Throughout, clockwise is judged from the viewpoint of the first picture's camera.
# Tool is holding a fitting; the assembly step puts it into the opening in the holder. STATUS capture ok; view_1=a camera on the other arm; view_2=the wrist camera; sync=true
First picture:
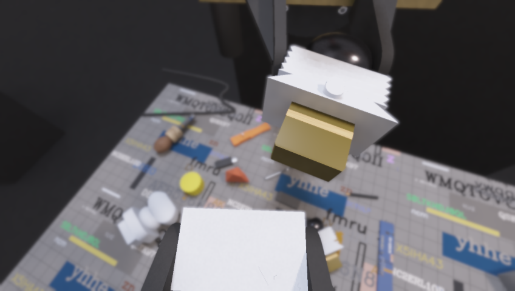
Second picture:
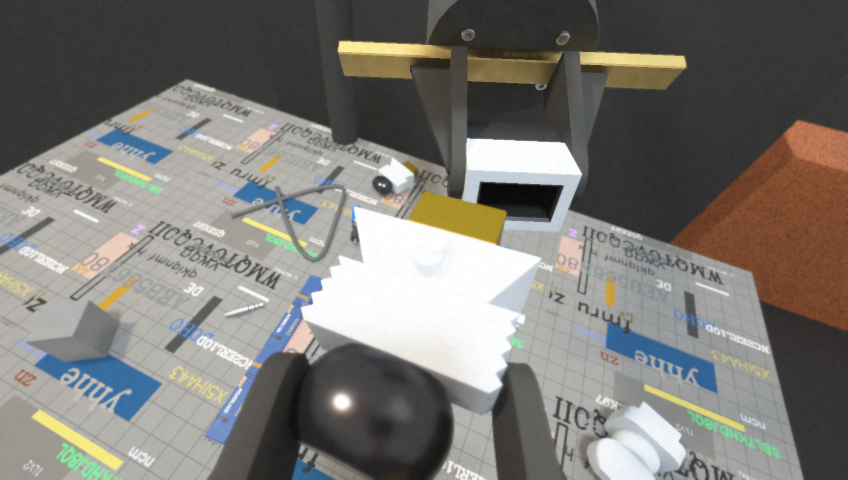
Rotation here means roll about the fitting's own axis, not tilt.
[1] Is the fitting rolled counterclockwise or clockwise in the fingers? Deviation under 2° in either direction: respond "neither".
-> clockwise
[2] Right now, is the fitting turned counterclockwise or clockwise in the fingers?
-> clockwise
